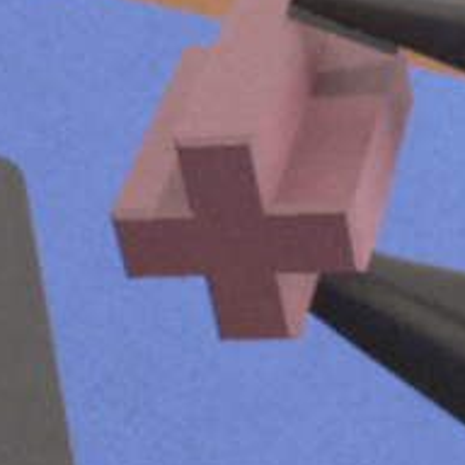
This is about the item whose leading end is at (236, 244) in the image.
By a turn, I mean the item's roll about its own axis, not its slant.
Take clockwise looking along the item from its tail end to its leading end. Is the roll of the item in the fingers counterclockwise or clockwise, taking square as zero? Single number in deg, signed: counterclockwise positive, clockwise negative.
-28
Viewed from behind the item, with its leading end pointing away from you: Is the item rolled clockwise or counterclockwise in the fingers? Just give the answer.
clockwise
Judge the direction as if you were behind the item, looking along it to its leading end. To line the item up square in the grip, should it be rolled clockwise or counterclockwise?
counterclockwise
